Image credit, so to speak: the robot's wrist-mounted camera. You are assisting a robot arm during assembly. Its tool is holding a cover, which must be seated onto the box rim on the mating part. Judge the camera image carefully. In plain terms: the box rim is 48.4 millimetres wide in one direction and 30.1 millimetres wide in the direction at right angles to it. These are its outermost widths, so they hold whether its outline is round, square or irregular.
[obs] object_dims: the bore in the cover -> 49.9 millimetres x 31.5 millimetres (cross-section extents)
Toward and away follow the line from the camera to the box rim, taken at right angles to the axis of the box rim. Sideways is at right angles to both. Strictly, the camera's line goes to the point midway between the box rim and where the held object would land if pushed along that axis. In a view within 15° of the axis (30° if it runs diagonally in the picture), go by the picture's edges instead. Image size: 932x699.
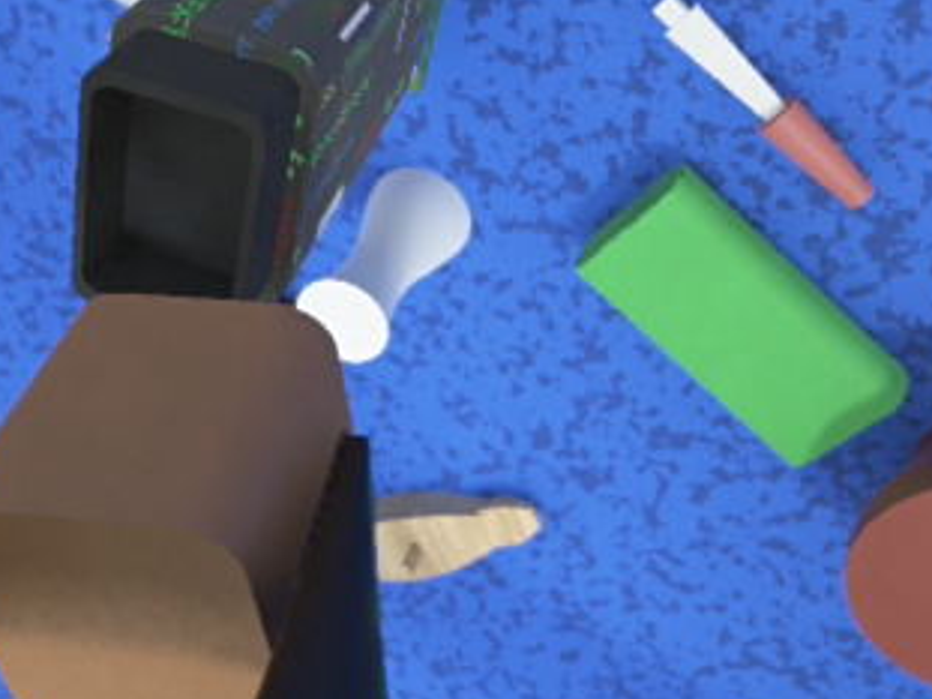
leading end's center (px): x=236, y=437
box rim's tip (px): x=163, y=213
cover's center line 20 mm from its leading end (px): x=178, y=560
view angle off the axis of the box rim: 44°
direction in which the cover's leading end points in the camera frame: [0.10, -0.54, 0.84]
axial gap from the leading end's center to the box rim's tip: 30 mm
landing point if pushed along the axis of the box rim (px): x=309, y=306
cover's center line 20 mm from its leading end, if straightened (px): x=172, y=552
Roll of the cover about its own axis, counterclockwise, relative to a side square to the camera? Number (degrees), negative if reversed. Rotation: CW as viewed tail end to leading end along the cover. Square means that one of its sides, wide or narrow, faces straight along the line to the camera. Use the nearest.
27
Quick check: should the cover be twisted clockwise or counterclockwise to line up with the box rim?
clockwise
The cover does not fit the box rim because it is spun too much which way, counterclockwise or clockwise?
counterclockwise
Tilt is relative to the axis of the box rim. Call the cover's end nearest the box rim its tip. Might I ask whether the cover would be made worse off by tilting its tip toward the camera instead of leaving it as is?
Yes
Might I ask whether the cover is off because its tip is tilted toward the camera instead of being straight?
Yes
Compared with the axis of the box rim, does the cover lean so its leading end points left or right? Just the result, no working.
left
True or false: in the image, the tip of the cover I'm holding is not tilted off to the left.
False
